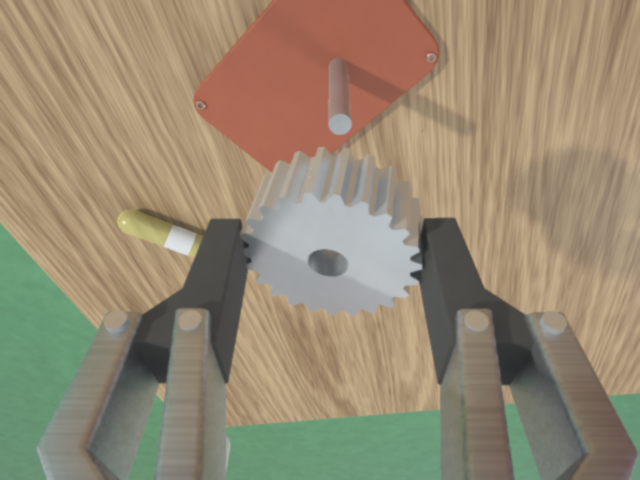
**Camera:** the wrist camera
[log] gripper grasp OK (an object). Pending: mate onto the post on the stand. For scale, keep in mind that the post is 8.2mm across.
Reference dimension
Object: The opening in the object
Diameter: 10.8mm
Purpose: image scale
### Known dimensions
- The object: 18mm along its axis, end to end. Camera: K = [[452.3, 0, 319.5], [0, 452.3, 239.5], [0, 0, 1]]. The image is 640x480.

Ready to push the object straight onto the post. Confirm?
No. Swing the object's rear end 9 deg right and 4 deg closer to the camera, pivoting on its leading end. Shift the object 1.4 mm right and 2.7 mm closer to the camera. Then push it straight on.

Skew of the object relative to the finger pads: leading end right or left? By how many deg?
Right, 9 deg
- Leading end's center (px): [337, 216]
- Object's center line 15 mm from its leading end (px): [329, 255]
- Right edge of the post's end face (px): [351, 124]
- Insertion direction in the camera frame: [0.02, -0.68, 0.73]

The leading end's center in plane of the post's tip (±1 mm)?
No
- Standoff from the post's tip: 48.1 mm
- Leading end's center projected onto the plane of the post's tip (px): [336, 131]
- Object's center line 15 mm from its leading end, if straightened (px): [338, 253]
